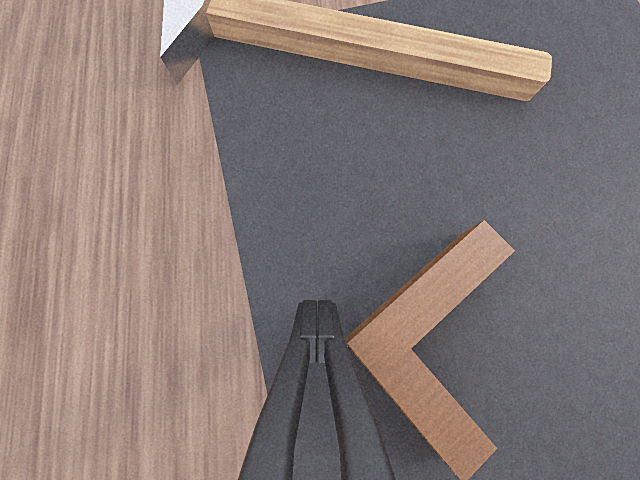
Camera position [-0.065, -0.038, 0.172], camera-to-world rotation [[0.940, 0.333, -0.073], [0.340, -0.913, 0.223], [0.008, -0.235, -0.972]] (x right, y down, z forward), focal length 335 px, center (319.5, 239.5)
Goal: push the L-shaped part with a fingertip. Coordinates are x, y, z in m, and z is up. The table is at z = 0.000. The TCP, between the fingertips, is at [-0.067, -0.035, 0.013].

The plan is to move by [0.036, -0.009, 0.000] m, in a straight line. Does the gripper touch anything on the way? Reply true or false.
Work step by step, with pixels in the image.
Path of the gripper's tip: [317, 312] to [384, 357]
Height above the table: 0.013 m to 0.013 m
After 0.003 m, a finger hits the L-shaped part at [347, 343].
Answer: true

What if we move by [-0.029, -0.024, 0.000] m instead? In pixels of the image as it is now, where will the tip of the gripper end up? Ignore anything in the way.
[238, 340]

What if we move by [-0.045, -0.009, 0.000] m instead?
[219, 297]
